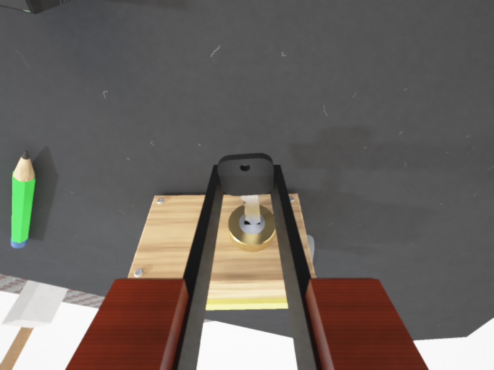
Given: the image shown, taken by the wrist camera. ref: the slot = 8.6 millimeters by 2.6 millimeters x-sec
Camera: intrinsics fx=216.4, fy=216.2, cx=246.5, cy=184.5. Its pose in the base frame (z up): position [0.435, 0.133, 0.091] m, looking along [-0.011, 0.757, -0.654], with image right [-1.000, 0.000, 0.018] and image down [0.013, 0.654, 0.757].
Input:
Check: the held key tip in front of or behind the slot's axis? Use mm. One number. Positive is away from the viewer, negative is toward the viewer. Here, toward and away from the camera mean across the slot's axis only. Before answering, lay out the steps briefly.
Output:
Tip at (253, 223), slot at (252, 222)
Gap along the axis ≈ 0.3 mm
Pushed straight in, it lands at (253, 223)
Its miss has a component of 0.8 px toward the viewer
Scale that way ≈ 1.61 px/mm
Offset = 0.8 / 1.61 = 0.5 mm
So: -0.5

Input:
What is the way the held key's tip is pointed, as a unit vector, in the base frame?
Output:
[-0.09, 1.00, 0.00]

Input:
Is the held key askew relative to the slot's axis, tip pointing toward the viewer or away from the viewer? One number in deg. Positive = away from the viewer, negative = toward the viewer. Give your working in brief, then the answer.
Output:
If it were straight, the held key would be seen about 31° from end-on
It's seen about 31° from end-on
Its tail end leans 31 - 31 = 0°
So: 0

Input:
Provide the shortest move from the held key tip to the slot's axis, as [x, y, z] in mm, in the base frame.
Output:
[0.6, 0.0, -0.5]

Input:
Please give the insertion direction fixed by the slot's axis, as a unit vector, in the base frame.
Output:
[0.00, 1.00, 0.00]

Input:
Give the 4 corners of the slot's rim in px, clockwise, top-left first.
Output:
(244, 220), (259, 220), (260, 224), (244, 224)

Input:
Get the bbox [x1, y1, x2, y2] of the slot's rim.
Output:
[244, 220, 260, 224]

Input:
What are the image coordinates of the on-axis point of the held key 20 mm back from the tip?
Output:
(250, 201)

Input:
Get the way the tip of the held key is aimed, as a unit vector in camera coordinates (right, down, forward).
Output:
[0.09, 0.65, 0.76]

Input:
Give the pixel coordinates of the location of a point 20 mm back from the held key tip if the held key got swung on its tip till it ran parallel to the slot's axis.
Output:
(254, 201)
